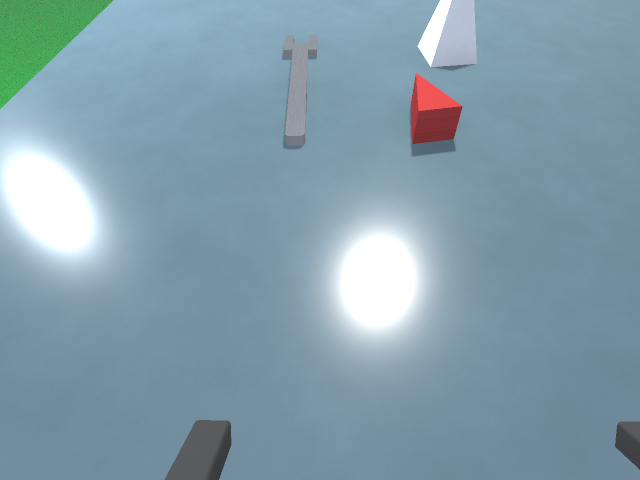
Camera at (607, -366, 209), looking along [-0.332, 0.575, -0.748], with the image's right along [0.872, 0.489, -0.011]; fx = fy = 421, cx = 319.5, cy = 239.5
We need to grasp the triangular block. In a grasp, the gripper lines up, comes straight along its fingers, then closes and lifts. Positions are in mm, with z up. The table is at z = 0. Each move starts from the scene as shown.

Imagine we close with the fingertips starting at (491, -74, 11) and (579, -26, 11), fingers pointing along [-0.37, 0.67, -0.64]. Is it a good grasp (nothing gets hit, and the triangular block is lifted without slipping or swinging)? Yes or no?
Yes

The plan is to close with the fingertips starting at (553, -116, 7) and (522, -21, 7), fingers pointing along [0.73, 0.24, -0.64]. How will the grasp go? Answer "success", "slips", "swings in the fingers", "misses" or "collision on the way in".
collision on the way in

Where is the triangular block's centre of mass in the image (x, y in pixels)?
(428, 112)

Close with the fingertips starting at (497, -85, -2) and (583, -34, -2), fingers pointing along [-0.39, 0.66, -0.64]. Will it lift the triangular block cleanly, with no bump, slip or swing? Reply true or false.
false
